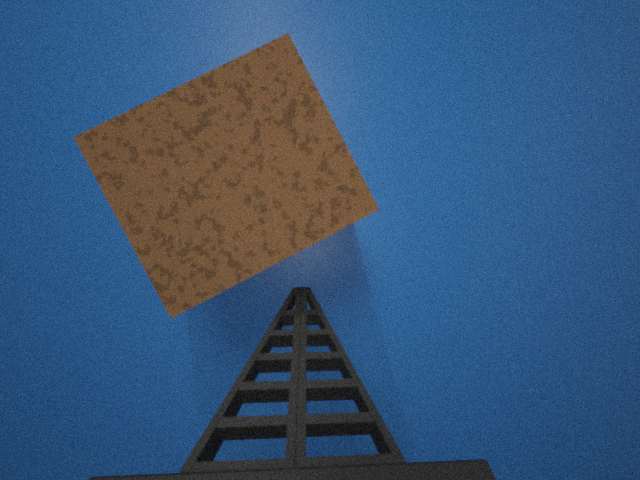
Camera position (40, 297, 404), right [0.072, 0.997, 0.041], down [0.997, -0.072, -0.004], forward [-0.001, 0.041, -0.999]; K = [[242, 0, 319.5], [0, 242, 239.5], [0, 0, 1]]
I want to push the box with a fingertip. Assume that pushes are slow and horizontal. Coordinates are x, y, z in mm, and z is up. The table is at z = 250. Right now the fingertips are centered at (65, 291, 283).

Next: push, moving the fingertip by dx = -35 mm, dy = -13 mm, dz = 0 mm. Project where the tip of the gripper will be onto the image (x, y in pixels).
(270, 224)

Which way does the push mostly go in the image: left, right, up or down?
up

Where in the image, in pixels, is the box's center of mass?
(249, 190)

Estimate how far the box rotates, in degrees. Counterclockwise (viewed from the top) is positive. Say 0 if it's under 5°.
0

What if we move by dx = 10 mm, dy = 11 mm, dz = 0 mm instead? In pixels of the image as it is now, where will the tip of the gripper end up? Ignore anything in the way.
(325, 310)

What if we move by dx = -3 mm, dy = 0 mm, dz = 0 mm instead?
(301, 284)

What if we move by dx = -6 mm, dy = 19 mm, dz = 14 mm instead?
(342, 281)

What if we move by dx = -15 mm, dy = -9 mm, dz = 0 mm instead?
(281, 263)
